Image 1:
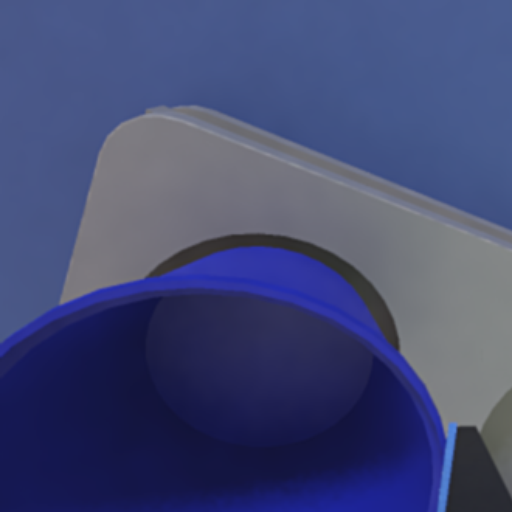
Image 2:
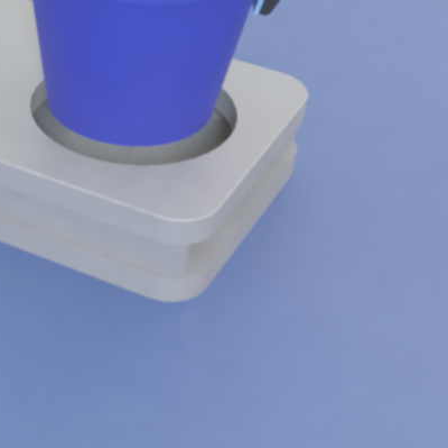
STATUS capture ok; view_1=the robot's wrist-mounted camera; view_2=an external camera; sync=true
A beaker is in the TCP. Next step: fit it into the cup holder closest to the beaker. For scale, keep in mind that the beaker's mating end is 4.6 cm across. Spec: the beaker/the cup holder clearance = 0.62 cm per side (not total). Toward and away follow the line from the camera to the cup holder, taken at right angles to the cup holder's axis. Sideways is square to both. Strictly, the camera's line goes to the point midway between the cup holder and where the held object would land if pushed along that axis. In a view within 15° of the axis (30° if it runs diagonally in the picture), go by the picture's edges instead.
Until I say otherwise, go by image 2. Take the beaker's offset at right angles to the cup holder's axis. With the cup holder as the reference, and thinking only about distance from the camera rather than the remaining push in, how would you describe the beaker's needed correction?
Further from the camera

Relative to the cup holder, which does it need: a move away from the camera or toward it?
away

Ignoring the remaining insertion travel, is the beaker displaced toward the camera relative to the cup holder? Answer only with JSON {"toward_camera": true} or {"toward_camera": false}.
{"toward_camera": true}

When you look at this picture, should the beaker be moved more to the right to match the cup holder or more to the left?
right
